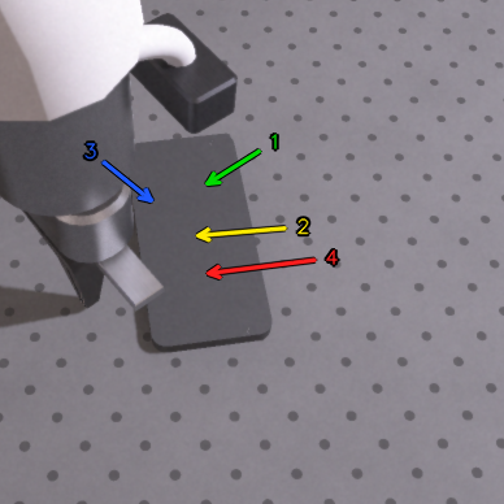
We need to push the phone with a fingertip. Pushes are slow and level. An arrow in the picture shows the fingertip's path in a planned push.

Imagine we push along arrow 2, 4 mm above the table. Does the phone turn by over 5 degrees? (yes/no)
no

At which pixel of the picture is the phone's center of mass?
(195, 236)

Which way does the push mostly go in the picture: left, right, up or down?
left

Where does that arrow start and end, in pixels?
From (284, 228) to (198, 235)
